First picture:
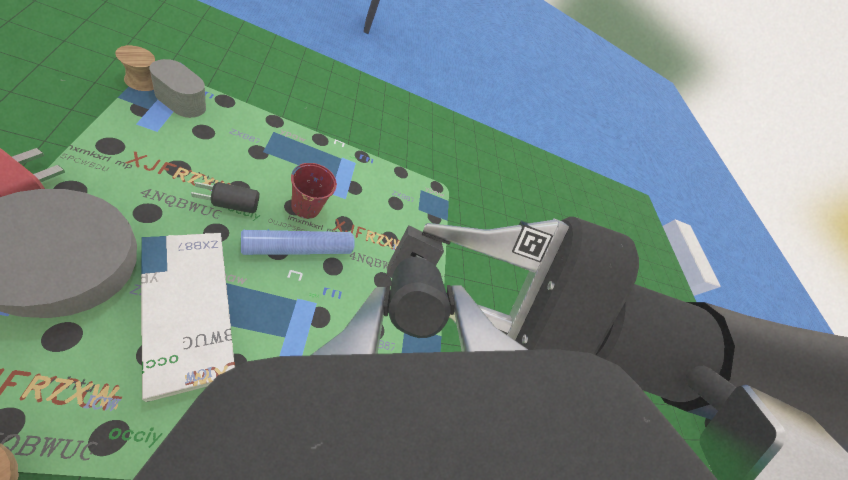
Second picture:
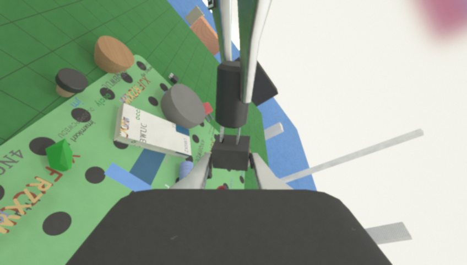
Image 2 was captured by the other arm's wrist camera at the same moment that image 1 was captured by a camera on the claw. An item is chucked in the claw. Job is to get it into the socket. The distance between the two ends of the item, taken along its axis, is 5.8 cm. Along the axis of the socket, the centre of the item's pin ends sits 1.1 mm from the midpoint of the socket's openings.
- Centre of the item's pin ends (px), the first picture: (415, 268)
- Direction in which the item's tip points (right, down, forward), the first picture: [-0.05, -0.23, 0.97]
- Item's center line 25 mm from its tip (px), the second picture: (231, 112)

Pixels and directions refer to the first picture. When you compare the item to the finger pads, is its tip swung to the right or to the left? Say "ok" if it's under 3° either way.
ok
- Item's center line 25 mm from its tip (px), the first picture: (417, 284)
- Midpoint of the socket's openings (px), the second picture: (229, 141)

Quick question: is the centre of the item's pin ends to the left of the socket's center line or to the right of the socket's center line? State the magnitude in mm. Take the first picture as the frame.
2.2 mm right

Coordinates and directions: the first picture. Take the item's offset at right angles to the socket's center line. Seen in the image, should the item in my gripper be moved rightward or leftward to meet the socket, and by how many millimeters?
Leftward, 2.2 mm

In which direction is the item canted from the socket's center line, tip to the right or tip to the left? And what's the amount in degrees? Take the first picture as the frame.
1° left
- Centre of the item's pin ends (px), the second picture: (229, 141)

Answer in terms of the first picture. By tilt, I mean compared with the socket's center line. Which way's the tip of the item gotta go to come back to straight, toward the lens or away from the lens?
Toward

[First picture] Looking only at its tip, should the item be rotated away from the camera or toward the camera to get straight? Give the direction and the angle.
Toward the camera, 5°
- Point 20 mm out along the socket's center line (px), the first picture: (411, 281)
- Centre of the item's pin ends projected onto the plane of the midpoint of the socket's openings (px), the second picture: (229, 142)
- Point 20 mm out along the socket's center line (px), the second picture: (229, 118)
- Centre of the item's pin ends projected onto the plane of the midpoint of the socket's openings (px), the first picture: (415, 267)

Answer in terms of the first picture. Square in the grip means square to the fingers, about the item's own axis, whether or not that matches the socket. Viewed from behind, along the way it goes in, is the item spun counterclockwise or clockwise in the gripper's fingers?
clockwise

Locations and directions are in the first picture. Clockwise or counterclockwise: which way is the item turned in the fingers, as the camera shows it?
clockwise
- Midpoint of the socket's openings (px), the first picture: (411, 265)
